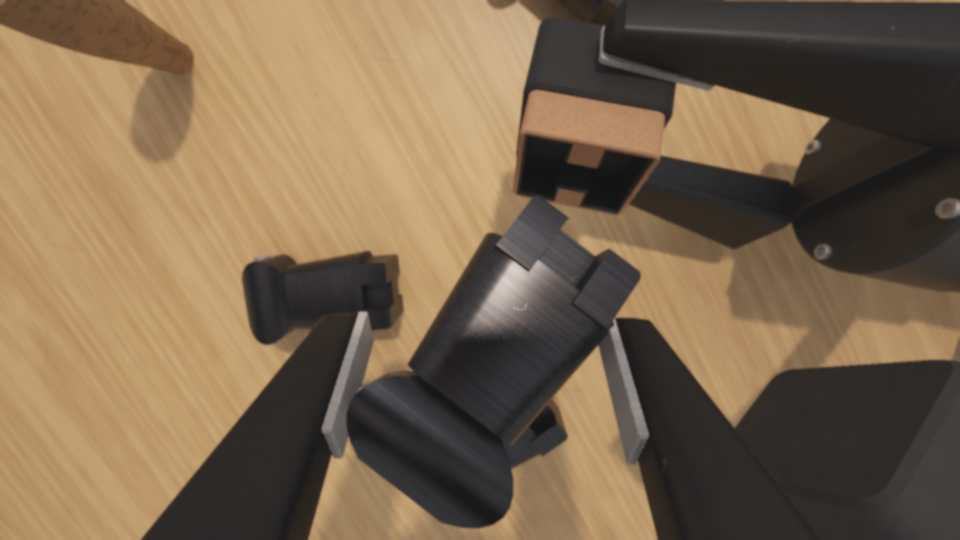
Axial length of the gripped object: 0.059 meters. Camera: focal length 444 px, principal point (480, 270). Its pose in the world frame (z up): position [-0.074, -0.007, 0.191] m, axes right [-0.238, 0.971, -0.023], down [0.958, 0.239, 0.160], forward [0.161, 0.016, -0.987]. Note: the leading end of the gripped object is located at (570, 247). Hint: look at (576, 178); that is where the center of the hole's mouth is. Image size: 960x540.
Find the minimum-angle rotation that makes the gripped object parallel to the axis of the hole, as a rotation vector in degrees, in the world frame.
[-10, -5, 21]
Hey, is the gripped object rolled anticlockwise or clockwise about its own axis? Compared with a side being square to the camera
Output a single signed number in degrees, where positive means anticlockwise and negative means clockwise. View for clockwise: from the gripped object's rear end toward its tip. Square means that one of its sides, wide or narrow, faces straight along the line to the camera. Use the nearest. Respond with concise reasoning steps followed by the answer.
Across its tip, its midline runs from (525, 213) to (614, 280)
Square to the camera, that would run from (524, 215) to (617, 279)
So it's rolled about 7° clockwise
So: -7
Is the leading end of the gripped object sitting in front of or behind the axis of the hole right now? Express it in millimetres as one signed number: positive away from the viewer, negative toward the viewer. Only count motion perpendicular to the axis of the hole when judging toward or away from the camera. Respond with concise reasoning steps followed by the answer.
Tip at (570, 247), hole at (576, 178)
Gap along the axis ≈ 21.9 mm
Pushed straight in, it lands at (585, 162)
Its miss has a component of 17.6 px toward the viewer
Scale that way ≈ 2.2 px/mm
Offset = 17.6 / 2.2 = 8.0 mm
So: -8.0
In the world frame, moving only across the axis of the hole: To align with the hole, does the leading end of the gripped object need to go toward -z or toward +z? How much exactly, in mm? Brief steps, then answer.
Move to the right ≈ -1.4 mm, along [-0.09, 0.98, 0.18]
Move away from the viewer ≈ 8.0 mm, along [0.43, 0.21, -0.88]
z: -1.4 × 0.18 + 8.0 × -0.88 = -7.3 mm
So: 7.3 mm -z
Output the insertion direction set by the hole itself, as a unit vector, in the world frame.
[-0.90, 0.00, -0.44]
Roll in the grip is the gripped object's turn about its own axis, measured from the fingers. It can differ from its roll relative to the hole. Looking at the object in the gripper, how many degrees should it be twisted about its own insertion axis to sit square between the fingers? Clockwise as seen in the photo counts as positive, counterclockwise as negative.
-8°
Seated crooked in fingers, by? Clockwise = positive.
+8°
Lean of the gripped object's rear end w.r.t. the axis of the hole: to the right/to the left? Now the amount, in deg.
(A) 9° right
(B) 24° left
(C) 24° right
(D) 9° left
B
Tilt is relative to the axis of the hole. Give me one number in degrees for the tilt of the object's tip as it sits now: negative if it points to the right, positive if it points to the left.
-24°
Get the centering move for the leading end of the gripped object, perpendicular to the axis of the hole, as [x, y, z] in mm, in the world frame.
[3.6, 0.3, -7.3]
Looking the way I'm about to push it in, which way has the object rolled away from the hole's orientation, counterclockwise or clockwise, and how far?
Clockwise, 9°.
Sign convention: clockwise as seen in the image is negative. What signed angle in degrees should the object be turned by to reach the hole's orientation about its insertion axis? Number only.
9
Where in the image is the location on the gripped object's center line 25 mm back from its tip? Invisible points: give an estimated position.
(504, 338)
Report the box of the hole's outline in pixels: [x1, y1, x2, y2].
[519, 139, 649, 210]
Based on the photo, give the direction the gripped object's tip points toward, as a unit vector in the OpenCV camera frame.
[0.59, -0.78, 0.20]
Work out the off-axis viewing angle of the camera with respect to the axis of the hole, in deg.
60
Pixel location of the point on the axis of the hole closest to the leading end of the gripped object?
(561, 258)
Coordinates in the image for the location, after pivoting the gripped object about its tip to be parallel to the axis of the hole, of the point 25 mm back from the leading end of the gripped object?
(550, 358)
